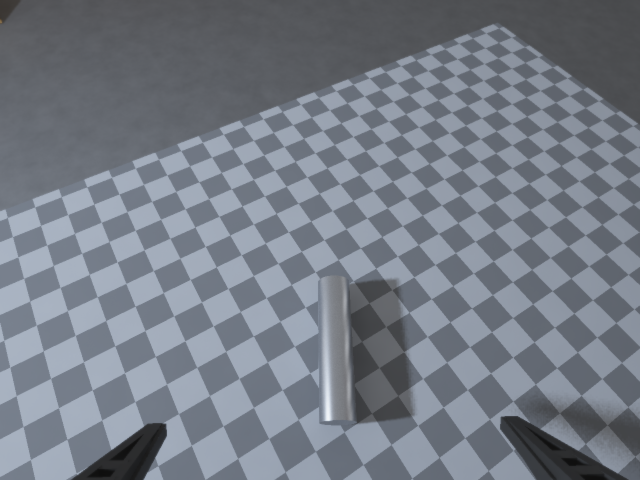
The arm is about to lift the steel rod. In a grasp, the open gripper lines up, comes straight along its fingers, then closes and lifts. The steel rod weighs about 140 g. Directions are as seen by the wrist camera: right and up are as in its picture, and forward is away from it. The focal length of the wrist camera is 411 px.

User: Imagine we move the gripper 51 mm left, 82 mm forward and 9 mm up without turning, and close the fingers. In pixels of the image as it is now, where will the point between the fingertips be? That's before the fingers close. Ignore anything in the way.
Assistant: (232, 338)

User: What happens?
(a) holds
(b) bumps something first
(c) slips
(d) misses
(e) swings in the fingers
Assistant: b

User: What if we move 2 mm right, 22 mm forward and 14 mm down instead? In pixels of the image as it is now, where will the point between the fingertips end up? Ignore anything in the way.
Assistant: (339, 436)

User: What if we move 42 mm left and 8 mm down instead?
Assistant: (208, 450)
